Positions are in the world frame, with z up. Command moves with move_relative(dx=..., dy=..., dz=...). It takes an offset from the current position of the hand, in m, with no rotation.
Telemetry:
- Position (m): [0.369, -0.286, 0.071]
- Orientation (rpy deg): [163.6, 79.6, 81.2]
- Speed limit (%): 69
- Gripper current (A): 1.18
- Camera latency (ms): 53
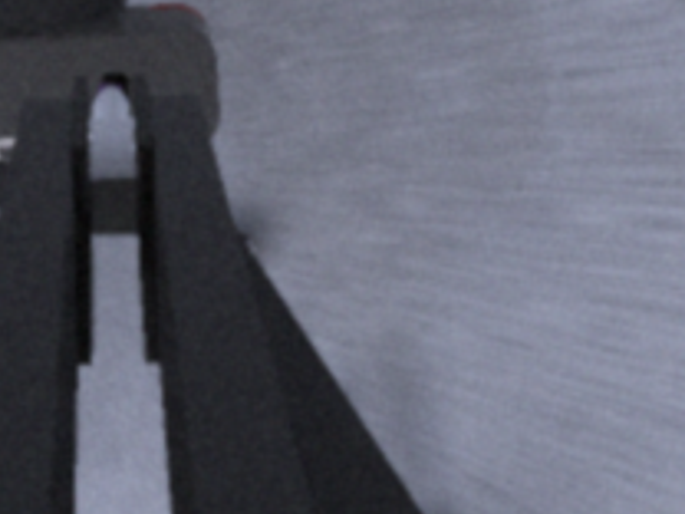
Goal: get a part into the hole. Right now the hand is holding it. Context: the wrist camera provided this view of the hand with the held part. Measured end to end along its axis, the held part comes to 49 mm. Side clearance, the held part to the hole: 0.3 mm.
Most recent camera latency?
53 ms
